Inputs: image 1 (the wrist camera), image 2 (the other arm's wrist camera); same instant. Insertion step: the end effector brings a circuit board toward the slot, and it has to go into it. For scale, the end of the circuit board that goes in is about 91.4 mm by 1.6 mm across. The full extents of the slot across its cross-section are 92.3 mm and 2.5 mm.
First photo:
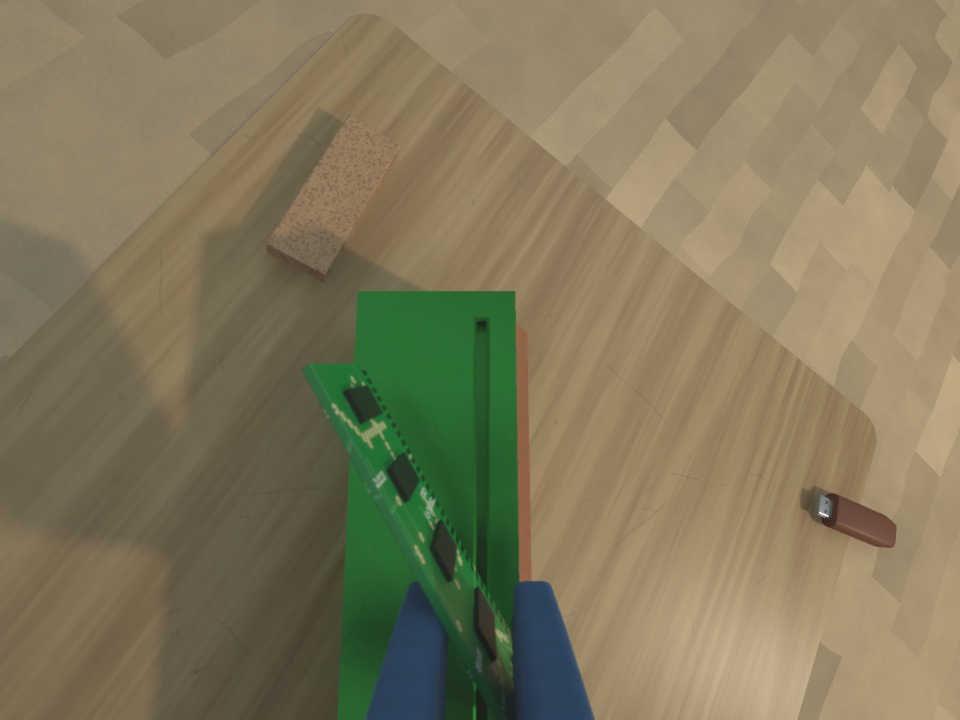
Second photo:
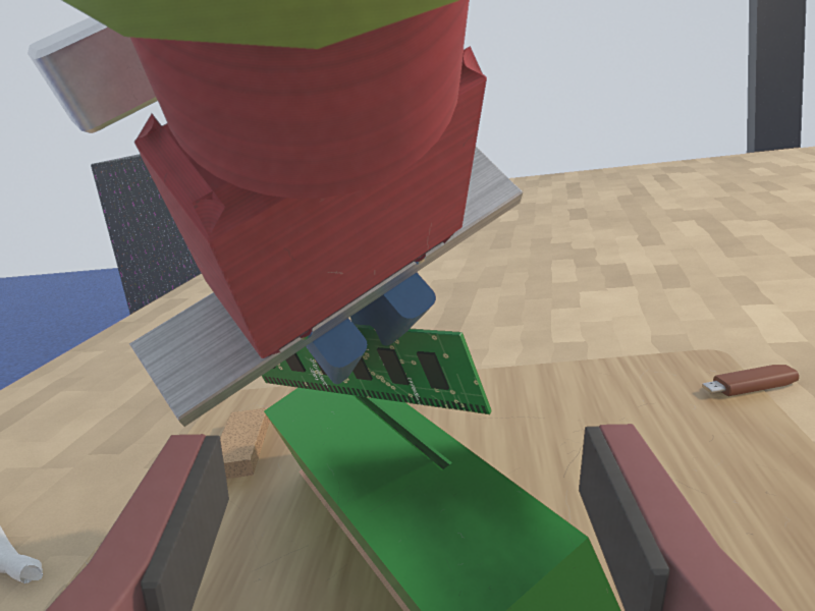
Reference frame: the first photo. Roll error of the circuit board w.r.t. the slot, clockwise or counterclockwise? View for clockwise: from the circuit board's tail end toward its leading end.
Counterclockwise

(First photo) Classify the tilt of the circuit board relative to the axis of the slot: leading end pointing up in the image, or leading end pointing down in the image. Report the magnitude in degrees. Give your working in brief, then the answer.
Leading end at [467, 562]
30 mm back along its center line: [463, 644]
If it were straight, that would be at [462, 606]
The difference has a component of 38.8 px down in the image
At about 7.5 px/mm, that's 38.8 / 7.5 = 5.2 mm
Its tail end leans asin(5.2 / 30) = 10° that way, so its leading end points up in the image
=> 10 degrees up

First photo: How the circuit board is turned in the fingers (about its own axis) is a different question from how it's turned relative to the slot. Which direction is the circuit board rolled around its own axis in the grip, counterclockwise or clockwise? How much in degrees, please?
29 degrees counterclockwise

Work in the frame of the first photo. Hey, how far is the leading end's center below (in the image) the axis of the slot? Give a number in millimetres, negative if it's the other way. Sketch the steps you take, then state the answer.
Leading end at [467, 562], slot at [481, 513]
Gap along the axis ≈ 12.9 mm
Pushed straight in, it lands at [469, 550]
Its miss has a component of 37.1 px down in the image
Scale that way ≈ 4.56 px/mm
Offset = 37.1 / 4.56 = 8.1 mm
=> 8.1

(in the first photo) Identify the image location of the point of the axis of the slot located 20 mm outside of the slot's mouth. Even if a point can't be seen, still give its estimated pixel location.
[481, 525]

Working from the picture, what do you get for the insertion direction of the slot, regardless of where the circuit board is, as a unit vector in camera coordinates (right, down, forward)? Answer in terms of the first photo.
[0.00, 0.18, 0.98]

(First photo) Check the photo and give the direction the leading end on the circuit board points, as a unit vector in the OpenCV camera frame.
[0.00, 0.01, 1.00]

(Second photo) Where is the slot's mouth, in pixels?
[380, 411]

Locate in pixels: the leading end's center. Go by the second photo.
[366, 395]

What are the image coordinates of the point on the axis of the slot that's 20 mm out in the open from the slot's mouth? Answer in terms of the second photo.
[354, 367]

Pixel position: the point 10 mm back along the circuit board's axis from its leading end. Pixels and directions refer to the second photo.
[355, 374]

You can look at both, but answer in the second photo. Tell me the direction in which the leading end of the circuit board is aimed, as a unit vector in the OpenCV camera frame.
[0.32, 0.77, 0.55]

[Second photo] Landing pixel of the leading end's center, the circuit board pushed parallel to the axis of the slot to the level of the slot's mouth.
[383, 424]
